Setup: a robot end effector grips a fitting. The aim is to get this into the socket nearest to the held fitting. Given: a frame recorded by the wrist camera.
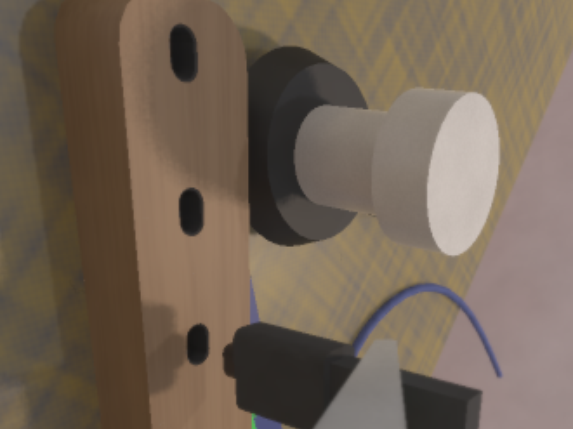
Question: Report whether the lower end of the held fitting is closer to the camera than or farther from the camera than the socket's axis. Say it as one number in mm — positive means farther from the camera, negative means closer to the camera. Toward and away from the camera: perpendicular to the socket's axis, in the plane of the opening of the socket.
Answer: 3
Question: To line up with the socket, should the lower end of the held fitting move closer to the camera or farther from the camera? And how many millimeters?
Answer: Closer, 3 mm
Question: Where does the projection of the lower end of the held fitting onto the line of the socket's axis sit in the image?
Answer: (224, 354)
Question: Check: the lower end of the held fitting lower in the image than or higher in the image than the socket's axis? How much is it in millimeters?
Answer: Lower, 1 mm
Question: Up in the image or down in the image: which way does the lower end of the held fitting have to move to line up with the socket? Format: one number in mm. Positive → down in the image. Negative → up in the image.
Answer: -1
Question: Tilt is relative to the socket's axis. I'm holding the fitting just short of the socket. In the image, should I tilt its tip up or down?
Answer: Up
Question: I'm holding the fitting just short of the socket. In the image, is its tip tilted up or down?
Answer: Down
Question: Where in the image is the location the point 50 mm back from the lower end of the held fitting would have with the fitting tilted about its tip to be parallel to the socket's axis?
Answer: (390, 417)
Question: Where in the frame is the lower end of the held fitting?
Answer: (230, 359)
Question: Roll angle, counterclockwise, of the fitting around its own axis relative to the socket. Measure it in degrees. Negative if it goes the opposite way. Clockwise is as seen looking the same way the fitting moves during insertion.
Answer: -1
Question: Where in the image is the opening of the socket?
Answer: (198, 344)
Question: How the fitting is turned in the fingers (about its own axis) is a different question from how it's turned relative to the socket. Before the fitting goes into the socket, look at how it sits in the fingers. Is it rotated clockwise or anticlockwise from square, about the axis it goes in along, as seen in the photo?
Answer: It's rotated clockwise from square.
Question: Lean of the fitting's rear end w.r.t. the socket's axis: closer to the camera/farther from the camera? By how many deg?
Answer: Closer, 1°
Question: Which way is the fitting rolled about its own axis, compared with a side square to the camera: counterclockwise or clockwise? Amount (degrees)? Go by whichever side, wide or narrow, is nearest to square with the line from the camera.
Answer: Counterclockwise, 28°
